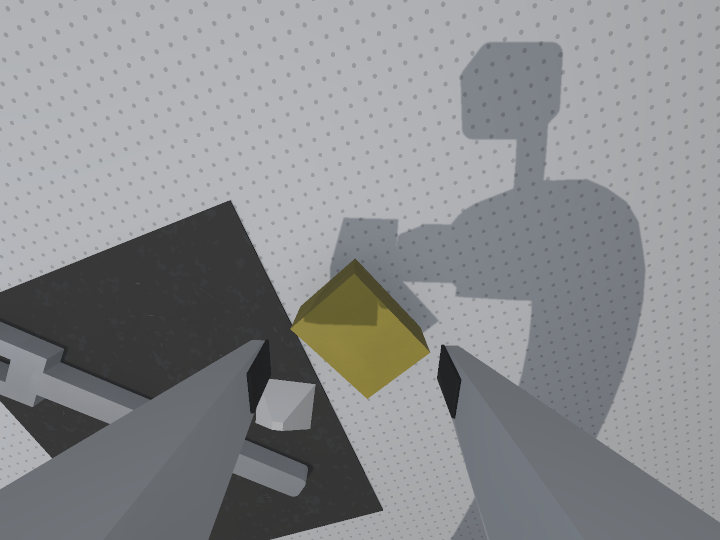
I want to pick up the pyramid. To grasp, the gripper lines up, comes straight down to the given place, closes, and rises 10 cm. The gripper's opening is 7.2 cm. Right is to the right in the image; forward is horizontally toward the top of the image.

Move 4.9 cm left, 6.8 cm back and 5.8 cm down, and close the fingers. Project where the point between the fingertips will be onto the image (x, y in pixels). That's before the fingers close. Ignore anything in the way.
(285, 394)

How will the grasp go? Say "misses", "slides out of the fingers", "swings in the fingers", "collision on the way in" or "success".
slides out of the fingers
